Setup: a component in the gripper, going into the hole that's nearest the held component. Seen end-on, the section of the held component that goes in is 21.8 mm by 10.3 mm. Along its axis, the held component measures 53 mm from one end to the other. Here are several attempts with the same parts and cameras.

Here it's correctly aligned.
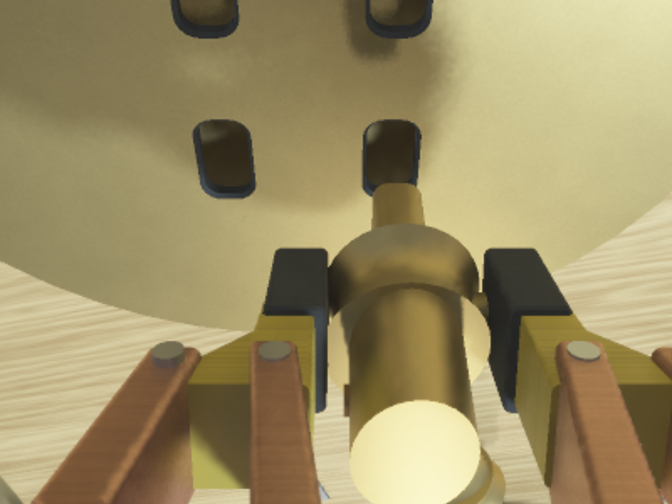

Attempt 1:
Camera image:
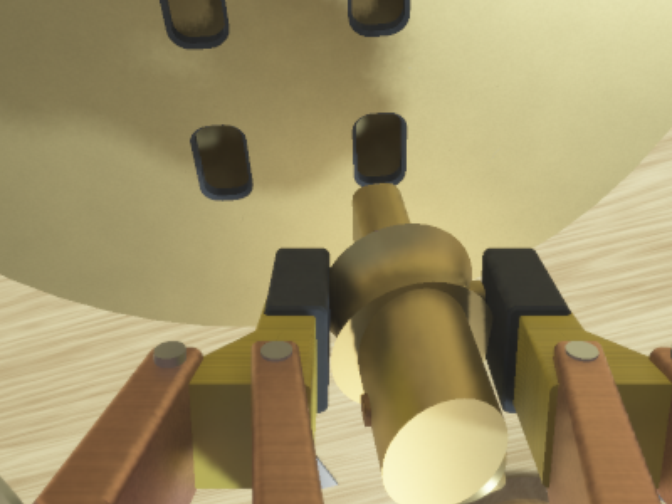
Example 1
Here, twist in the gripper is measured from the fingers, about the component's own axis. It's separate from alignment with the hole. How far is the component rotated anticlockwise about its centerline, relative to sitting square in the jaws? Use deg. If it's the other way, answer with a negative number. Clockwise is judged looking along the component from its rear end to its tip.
1
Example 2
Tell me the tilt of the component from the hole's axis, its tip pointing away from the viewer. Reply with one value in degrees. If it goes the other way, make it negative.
-1
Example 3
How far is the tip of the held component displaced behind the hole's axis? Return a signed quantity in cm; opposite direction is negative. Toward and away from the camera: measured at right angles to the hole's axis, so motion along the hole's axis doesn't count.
-0.57
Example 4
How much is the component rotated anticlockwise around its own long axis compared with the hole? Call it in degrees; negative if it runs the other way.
0
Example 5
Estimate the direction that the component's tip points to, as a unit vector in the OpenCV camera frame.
[-0.17, -0.62, 0.77]
